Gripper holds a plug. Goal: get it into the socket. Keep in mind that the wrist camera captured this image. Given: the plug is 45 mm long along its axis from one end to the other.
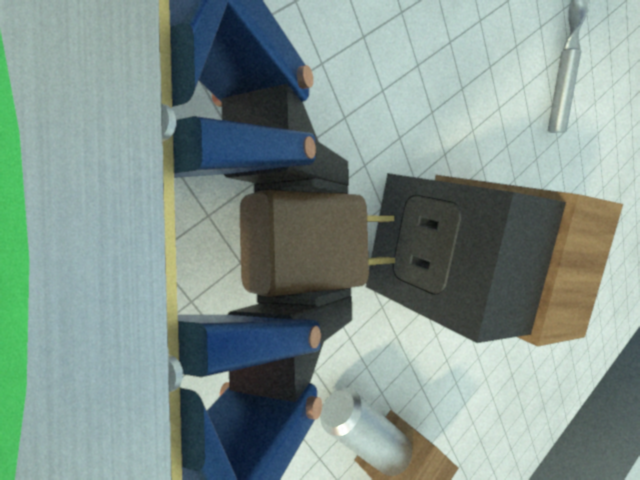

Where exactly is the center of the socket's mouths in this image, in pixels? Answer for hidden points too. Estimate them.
[423, 243]
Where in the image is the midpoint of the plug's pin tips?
[388, 239]
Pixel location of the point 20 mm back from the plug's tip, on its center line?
[336, 241]
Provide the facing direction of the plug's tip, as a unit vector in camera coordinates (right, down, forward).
[0.83, -0.02, 0.56]
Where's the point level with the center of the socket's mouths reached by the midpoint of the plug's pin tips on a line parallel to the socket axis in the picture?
[412, 240]
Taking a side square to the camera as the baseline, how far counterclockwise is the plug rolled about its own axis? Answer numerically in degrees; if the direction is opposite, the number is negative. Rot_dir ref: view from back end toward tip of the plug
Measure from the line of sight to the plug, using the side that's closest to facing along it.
0
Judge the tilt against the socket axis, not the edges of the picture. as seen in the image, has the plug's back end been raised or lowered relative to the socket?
it's been lowered.
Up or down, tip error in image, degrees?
Up 4°
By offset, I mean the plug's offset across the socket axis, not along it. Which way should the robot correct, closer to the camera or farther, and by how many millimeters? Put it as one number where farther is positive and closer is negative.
-4.9 mm
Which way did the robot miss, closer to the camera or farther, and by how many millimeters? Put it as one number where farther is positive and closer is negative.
+4.9 mm
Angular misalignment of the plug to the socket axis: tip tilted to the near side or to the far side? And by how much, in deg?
1° to the near side
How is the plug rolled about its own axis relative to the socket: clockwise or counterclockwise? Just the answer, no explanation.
counterclockwise
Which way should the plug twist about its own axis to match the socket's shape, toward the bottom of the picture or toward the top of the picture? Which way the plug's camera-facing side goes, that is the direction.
down
